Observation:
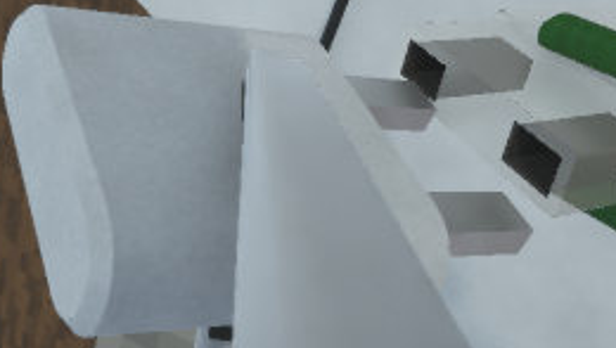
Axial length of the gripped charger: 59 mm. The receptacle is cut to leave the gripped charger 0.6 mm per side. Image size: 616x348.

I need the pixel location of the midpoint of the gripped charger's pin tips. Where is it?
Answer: (464, 160)

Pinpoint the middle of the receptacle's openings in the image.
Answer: (472, 111)

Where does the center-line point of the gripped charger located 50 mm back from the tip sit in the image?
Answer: (119, 149)

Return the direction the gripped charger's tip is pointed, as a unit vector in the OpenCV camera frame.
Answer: [0.85, 0.14, 0.51]

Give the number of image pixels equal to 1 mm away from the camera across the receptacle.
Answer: 5.2

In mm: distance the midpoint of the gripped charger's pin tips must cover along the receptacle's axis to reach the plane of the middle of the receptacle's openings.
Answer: 1.2 mm

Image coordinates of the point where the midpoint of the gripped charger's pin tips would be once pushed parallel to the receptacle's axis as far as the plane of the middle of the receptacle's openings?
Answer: (470, 159)

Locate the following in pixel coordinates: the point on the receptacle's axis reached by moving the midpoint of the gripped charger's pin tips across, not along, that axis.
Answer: (466, 111)

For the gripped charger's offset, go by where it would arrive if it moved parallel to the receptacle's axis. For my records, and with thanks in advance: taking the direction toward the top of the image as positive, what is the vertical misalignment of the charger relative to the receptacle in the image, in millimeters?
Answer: -6.2 mm

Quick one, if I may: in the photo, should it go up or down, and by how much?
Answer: Up, 6.2 mm

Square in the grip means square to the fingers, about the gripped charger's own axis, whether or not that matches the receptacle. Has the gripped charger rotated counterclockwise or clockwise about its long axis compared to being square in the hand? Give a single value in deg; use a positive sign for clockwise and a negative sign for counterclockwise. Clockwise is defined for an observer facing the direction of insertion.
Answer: +8.6

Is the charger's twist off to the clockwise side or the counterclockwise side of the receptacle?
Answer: clockwise

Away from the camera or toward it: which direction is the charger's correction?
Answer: Toward the camera.

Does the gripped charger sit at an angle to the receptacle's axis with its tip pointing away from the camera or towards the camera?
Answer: away

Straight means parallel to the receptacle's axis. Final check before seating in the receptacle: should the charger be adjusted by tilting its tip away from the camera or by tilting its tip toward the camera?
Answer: It should be adjusted by tilting its tip 3.0° toward the camera.

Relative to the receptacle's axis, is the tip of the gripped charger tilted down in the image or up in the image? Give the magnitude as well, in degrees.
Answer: down, 7.4 degrees

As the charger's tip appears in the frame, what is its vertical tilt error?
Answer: Tip tilted down
